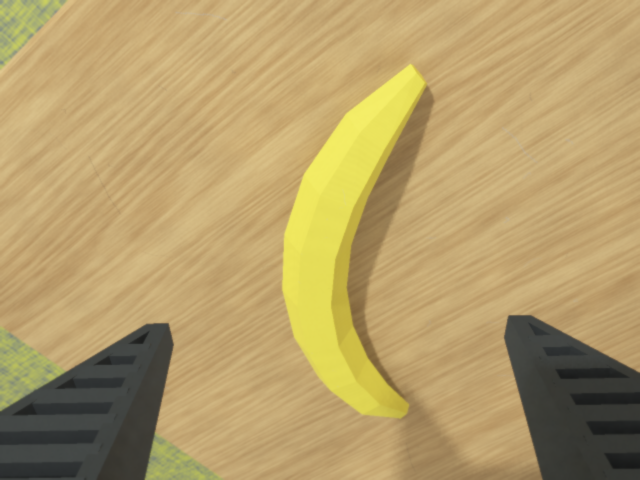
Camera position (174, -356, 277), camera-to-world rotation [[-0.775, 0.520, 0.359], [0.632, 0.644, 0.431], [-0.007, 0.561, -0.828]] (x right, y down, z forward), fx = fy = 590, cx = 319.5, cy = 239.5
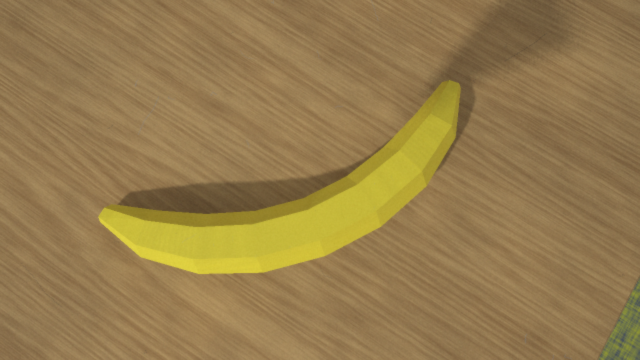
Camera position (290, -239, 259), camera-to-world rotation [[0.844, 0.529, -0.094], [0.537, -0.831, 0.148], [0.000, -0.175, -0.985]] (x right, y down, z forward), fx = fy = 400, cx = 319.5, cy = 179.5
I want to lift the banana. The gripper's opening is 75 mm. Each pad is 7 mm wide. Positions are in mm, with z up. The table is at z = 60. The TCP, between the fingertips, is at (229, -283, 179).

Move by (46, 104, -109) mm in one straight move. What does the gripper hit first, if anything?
The banana
